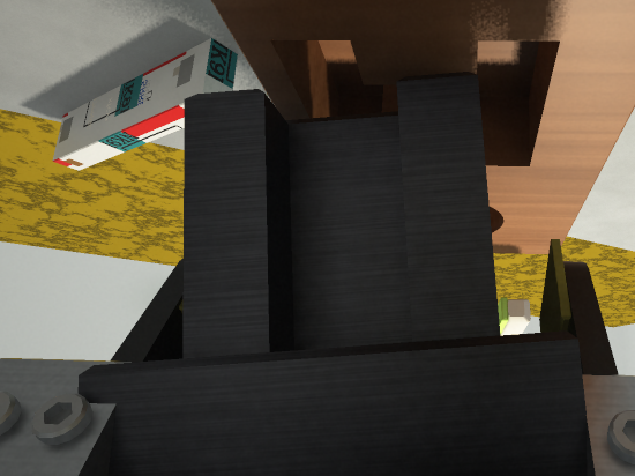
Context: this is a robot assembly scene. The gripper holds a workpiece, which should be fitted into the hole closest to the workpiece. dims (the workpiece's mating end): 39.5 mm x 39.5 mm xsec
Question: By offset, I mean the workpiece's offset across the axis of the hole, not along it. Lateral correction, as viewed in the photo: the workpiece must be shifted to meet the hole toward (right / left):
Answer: Right

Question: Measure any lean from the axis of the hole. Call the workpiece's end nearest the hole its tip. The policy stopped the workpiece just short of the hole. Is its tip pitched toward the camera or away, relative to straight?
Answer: Its tip is pitched toward the camera.

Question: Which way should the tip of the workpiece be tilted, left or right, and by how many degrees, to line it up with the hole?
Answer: Right, 7 degrees
